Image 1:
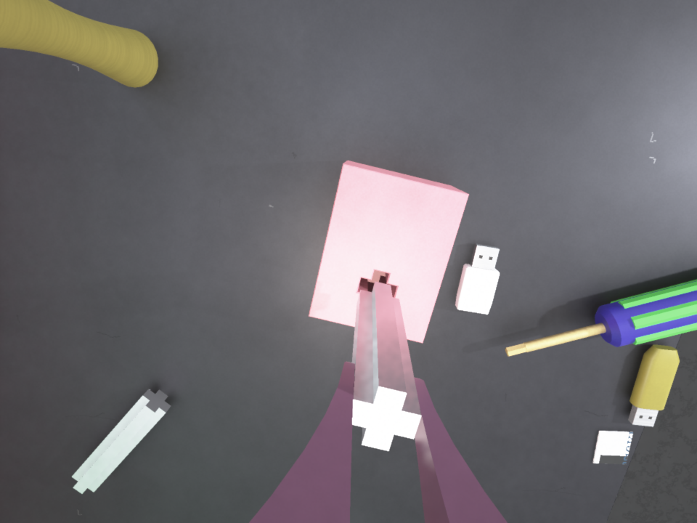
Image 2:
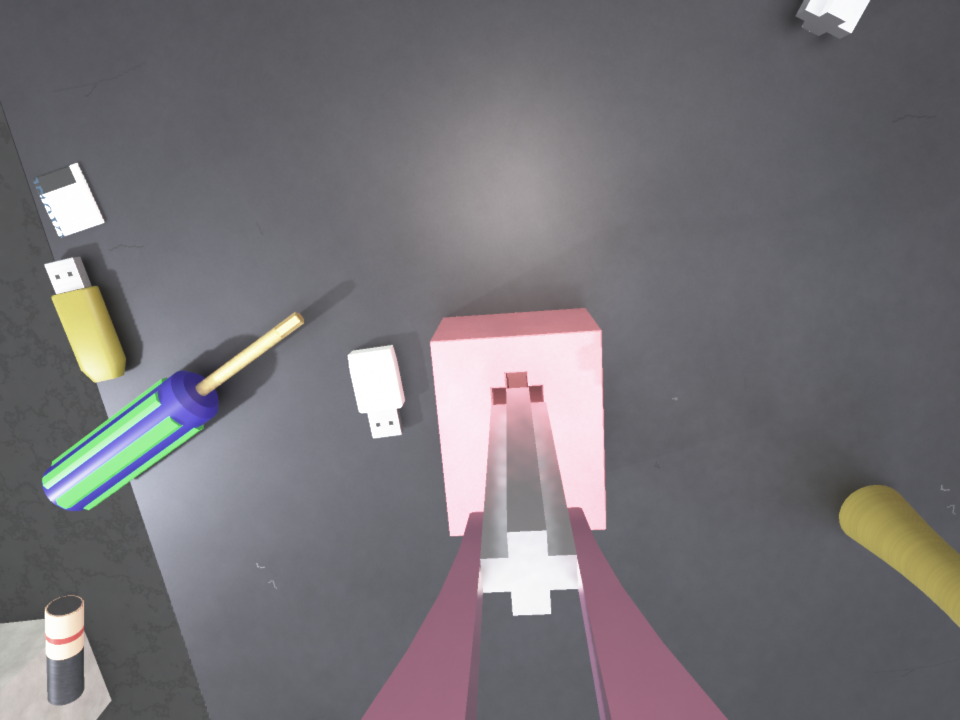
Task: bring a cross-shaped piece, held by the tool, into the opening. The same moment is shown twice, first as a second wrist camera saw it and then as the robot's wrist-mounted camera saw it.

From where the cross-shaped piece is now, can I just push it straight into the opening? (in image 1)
Yes. It's lined up and straight, so push it straight in.
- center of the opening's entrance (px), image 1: (377, 289)
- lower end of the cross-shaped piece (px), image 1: (377, 301)
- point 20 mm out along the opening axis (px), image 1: (378, 305)
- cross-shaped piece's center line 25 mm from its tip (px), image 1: (379, 326)
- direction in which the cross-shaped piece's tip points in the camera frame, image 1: [0.05, -0.27, 0.96]
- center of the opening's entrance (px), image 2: (518, 397)
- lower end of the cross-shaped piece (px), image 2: (519, 413)
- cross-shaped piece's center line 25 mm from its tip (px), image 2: (521, 447)
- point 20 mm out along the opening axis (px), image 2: (519, 419)
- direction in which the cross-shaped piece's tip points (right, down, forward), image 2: [0.04, -0.26, 0.96]
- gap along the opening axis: 15.6 mm
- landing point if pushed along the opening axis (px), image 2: (518, 397)
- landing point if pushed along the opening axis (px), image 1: (377, 289)
